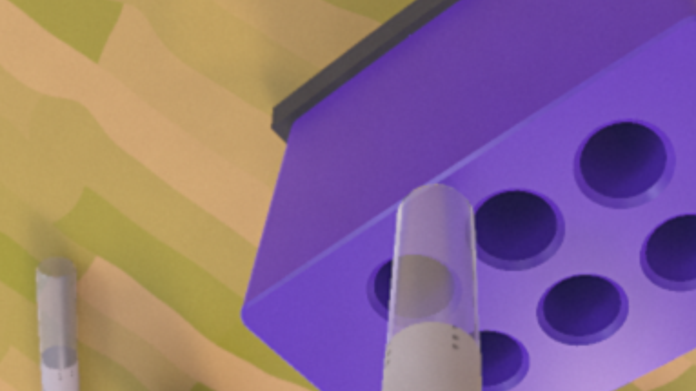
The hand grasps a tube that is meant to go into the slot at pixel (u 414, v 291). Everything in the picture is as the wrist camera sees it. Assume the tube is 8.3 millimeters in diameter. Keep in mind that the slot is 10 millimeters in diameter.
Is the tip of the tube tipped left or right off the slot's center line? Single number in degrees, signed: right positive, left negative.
0
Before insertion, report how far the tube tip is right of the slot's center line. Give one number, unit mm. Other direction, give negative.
+2.2
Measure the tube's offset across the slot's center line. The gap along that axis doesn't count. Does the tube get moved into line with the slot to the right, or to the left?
left
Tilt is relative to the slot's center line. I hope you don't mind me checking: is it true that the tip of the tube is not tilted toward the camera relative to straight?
Yes
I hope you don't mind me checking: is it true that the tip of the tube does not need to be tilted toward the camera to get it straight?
No
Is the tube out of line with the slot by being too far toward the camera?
Yes
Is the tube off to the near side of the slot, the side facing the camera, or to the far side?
near
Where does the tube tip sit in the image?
[435, 213]
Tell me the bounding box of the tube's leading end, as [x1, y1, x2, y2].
[401, 184, 470, 242]
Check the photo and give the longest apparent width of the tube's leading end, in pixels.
69 px
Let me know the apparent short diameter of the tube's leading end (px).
58 px
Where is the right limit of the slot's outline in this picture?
[454, 293]
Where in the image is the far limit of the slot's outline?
[413, 322]
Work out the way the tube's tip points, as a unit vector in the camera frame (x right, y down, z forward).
[0.09, -0.64, 0.76]
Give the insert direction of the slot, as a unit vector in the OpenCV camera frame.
[0.08, -0.66, 0.74]
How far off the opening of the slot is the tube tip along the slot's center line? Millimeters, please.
4.4 mm
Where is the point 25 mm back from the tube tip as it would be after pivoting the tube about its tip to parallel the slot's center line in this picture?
[432, 373]
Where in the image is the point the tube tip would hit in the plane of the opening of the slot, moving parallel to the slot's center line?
[435, 191]
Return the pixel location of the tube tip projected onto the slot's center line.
[413, 315]
